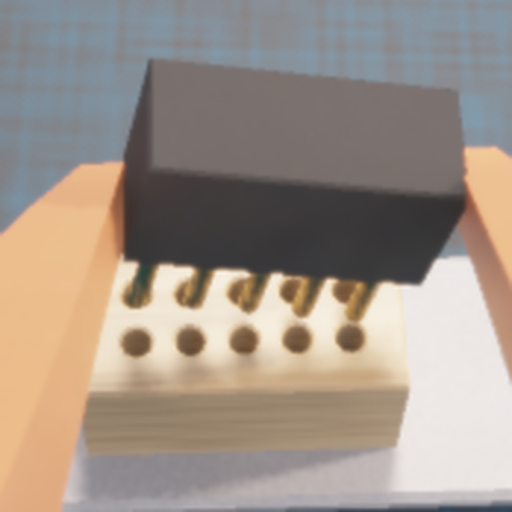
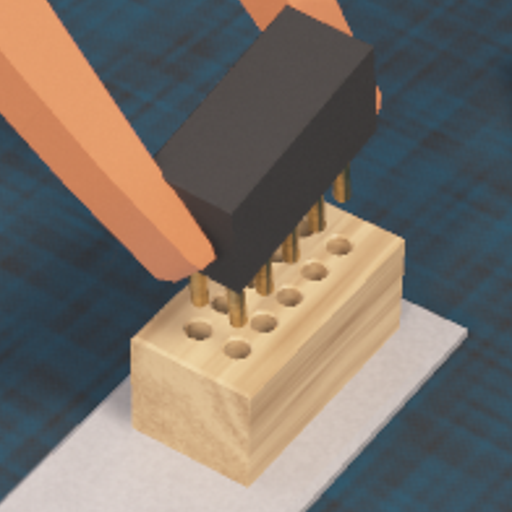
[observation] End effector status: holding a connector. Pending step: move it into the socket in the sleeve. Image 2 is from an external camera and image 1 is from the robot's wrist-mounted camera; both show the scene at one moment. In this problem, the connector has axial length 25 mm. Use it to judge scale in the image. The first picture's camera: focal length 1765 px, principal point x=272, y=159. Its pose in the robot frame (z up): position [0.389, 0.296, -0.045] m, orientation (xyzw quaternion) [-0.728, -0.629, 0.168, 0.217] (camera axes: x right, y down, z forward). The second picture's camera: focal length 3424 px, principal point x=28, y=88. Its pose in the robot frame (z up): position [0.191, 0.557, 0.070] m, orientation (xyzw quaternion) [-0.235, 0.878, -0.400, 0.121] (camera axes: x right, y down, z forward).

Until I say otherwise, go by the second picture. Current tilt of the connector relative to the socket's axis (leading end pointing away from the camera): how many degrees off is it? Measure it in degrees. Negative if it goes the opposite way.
+10.3

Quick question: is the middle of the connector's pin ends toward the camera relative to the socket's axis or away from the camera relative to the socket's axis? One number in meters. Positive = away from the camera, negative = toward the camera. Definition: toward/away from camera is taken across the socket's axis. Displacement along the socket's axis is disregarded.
0.000

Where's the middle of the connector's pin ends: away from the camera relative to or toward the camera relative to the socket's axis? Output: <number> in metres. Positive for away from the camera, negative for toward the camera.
0.000

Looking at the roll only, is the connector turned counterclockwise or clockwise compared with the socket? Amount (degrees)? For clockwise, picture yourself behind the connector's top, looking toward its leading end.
0.6 degrees clockwise

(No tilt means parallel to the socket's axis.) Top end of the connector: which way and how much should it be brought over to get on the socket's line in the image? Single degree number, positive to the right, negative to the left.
4.1°

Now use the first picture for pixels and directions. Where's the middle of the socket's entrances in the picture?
x=242, y=315

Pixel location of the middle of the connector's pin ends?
x=247, y=280

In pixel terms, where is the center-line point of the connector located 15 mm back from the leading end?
x=282, y=194

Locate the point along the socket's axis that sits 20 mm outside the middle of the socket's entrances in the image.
x=246, y=210

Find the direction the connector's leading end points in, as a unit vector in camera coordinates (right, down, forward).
[-0.22, 0.55, 0.81]

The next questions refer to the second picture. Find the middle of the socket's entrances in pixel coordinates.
x=270, y=286

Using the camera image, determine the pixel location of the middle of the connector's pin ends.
x=272, y=247

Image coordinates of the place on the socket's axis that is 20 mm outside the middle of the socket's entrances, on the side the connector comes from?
x=274, y=153

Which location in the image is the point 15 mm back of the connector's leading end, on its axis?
x=264, y=164

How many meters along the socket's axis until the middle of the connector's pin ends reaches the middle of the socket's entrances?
0.006 m

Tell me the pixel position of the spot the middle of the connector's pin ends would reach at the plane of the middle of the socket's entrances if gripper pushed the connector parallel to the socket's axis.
x=270, y=289

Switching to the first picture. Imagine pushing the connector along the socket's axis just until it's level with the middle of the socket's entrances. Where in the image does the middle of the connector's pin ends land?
x=246, y=312
